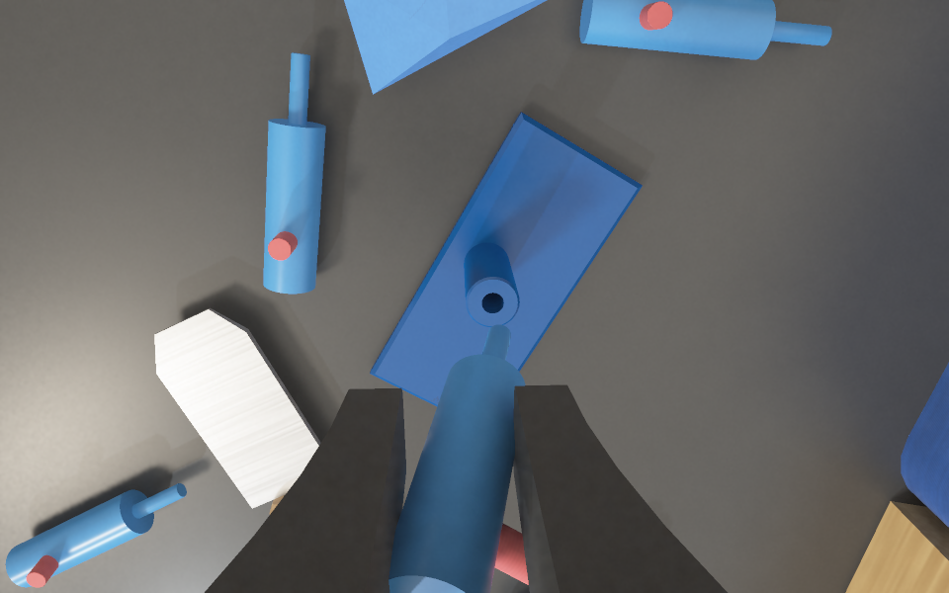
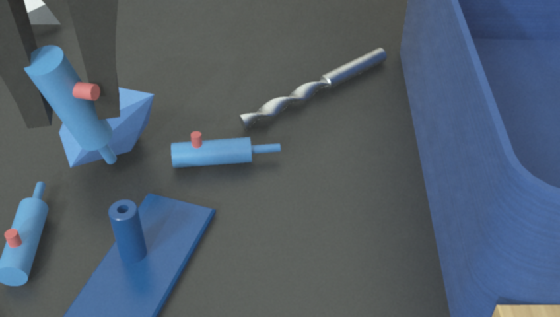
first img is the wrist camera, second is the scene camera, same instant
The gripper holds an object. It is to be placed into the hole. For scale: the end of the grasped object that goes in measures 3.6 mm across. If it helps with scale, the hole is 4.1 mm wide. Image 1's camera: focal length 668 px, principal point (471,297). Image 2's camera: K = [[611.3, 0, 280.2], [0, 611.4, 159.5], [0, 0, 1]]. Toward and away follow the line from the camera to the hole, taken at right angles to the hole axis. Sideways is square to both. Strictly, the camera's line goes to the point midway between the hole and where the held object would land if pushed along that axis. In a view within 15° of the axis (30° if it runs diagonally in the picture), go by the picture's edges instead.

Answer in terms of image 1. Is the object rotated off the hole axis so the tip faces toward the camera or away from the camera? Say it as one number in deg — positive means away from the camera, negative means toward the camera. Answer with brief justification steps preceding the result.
Tip at (499,333)
30 mm back along its center line: (462,478)
If it were straight, that would be at (517,439)
The difference has a component of 35.8 px away from the camera
At about 7.51 px/mm, that's 35.8 / 7.51 = 4.8 mm
Its back end leans asin(4.8 / 30) = 9° that way, so its tip points toward the camera
Answer: -9
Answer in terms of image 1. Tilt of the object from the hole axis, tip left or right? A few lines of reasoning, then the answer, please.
Tip at (499,333)
30 mm back along its center line: (462,478)
If it were straight, that would be at (517,439)
The difference has a component of 61.6 px left
At about 8.78 px/mm, that's 61.6 / 8.78 = 7.0 mm
Its back end leans asin(7.0 / 30) = 13° that way, so its tip points right
Answer: right
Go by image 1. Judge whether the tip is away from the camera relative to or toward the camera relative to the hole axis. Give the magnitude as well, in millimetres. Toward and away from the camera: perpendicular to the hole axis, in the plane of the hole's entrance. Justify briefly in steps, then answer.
Image 1: tip at (499,333), hole at (492,303)
Image 2: tip at (111,159), hole at (122,209)
Let g be the gap along the axis, d the offset away from image 1's camera, and s the offset to the right in image 1
s ≈ 0.3 mm
In image 1 it looks 4.8 mm out along the axis: 0.36 g + 0.93 d = 4.8
In image 2 it looks 16.6 mm out along the axis: 0.71 g - 0.7 d + 0.01 s = 16.6
Solving: g = 20.6 mm, d = -2.8 mm
Answer: toward, 2.8 mm
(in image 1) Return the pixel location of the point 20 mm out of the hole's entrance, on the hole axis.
(500,348)
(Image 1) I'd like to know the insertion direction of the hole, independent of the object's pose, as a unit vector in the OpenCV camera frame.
[-0.03, -0.34, 0.94]
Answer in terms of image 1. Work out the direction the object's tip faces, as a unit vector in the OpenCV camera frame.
[0.18, -0.52, 0.84]
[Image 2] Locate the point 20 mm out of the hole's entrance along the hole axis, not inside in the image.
(112,166)
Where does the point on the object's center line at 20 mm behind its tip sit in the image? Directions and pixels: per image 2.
(86,122)
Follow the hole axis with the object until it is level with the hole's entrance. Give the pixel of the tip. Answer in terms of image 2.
(122,203)
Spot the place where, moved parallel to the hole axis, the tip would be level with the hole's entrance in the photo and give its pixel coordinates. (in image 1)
(492,289)
